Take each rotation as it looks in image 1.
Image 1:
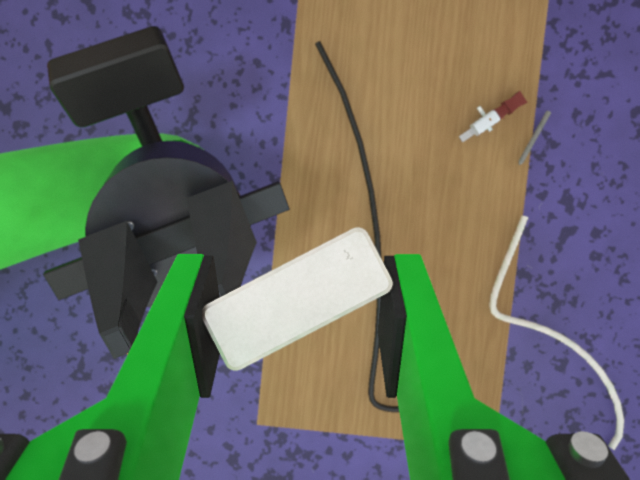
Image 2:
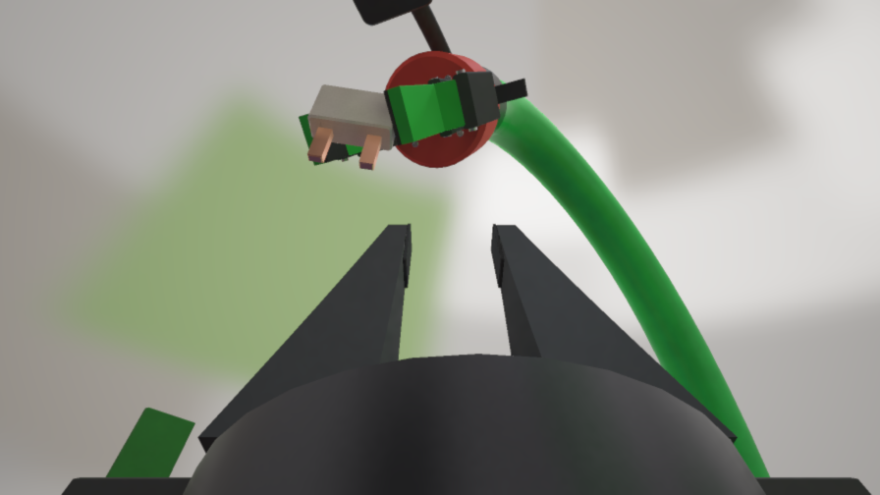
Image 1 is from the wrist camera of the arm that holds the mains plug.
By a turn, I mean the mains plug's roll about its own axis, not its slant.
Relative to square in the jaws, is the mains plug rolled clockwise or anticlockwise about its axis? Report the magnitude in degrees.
Anticlockwise, 27 deg
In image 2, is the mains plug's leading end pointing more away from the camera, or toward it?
Toward
